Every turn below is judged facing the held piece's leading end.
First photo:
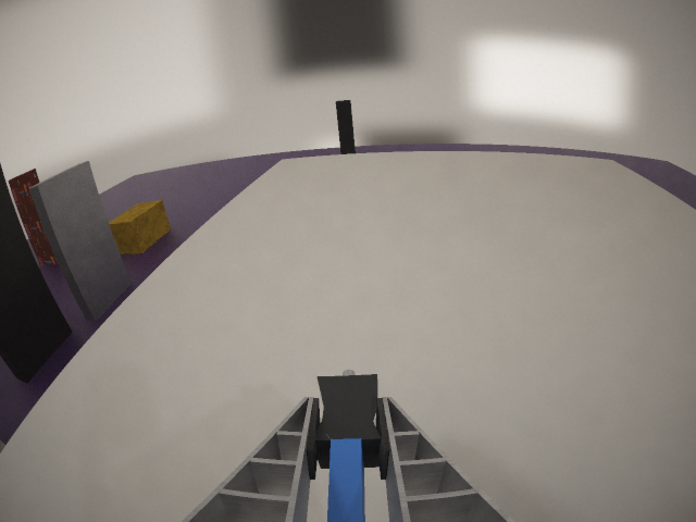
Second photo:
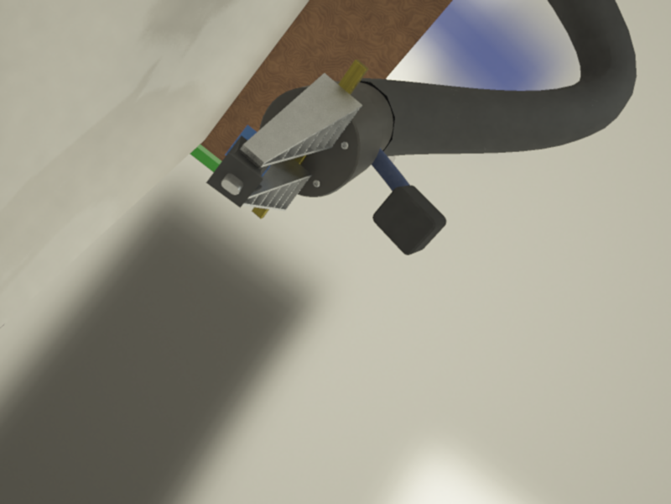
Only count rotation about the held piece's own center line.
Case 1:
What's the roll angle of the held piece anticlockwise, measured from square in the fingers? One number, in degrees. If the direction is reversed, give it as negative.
-4.3
